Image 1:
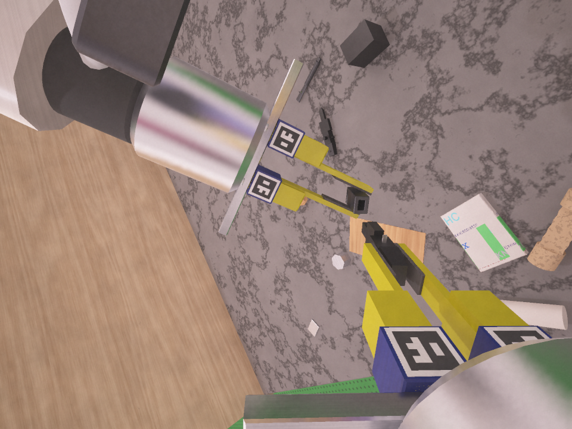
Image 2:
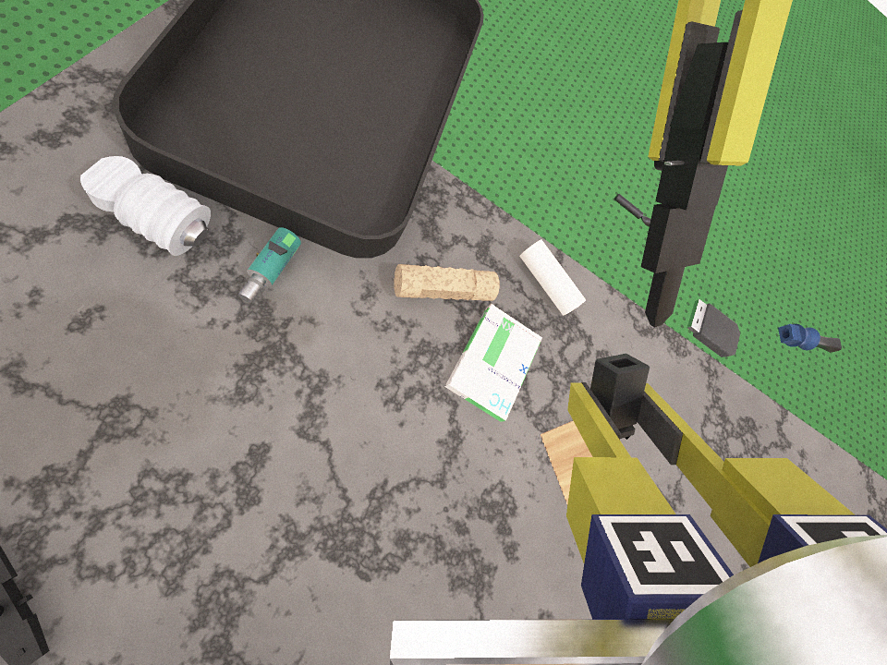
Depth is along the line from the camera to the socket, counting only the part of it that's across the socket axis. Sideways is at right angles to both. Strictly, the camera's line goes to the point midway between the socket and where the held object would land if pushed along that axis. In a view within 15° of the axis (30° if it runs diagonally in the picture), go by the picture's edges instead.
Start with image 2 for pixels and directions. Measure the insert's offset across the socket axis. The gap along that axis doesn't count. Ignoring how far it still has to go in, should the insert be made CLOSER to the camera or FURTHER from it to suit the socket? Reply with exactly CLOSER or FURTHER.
CLOSER

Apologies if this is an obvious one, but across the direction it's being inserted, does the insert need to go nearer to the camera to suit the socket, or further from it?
nearer

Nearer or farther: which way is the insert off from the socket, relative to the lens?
Farther

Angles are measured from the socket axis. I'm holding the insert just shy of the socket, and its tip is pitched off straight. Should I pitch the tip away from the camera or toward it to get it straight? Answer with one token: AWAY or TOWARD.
TOWARD

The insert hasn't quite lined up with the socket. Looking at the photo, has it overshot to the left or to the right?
It has overshot to the right.
